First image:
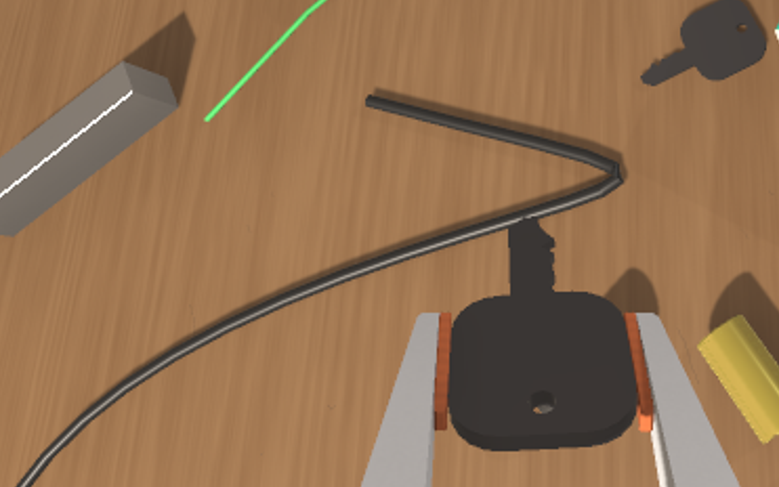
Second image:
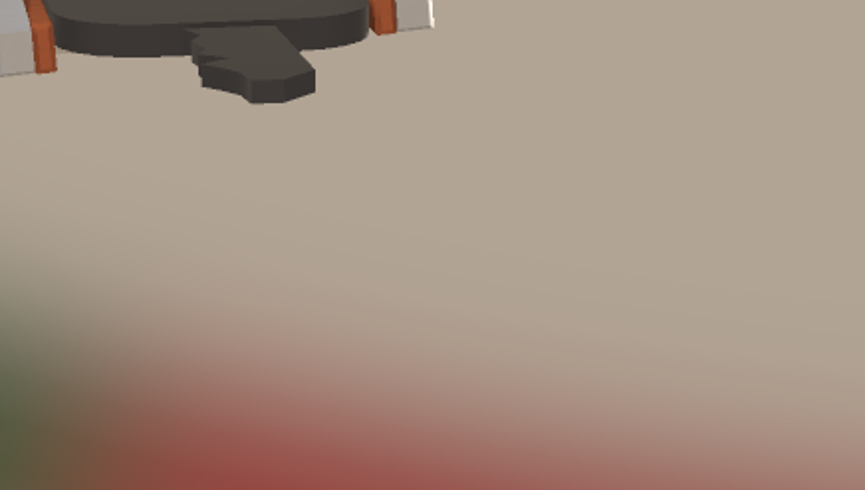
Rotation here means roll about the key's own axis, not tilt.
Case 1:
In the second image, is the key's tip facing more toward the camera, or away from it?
Toward
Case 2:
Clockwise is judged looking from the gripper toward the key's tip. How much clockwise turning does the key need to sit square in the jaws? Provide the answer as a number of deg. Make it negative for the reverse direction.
4
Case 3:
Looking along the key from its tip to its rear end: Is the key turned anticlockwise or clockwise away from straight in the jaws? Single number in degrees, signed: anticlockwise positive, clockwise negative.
-4
